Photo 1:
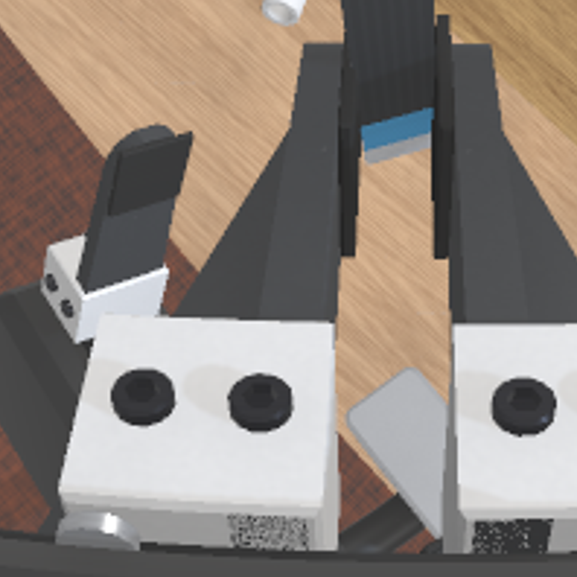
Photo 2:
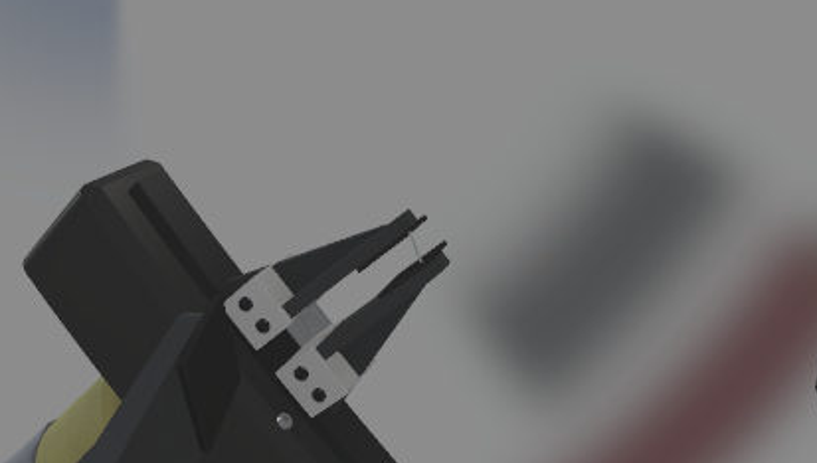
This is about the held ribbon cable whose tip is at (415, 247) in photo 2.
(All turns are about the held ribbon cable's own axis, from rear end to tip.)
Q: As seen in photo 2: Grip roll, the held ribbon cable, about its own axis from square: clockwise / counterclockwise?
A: Clockwise
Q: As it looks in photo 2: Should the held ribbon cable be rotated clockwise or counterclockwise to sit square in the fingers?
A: Counterclockwise
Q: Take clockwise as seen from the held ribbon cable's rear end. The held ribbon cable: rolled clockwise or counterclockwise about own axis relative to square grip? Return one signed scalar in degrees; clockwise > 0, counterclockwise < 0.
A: -17
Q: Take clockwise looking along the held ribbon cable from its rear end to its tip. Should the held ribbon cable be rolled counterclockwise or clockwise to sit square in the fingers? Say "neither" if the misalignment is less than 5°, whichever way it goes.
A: Clockwise
